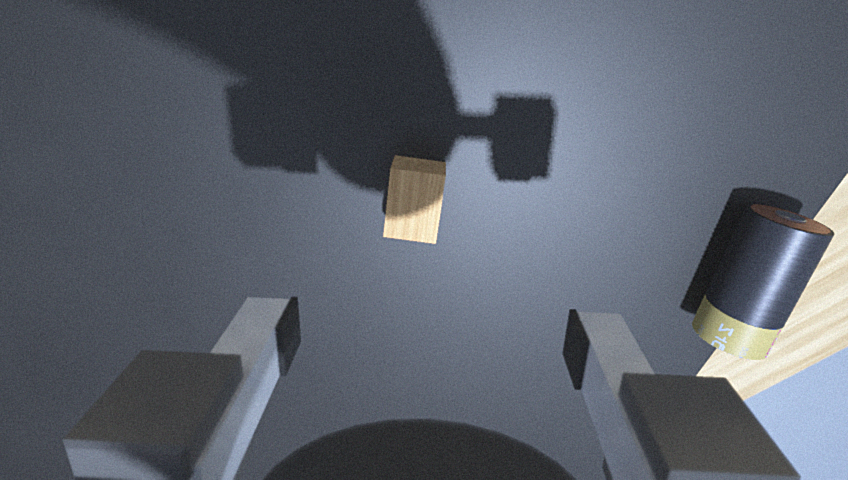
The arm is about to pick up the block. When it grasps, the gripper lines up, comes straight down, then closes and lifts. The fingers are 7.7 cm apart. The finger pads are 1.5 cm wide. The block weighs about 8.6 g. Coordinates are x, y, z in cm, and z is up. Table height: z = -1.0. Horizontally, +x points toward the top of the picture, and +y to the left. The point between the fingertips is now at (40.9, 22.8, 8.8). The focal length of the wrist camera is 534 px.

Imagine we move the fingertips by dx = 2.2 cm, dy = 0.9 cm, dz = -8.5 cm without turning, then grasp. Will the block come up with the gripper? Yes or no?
Yes
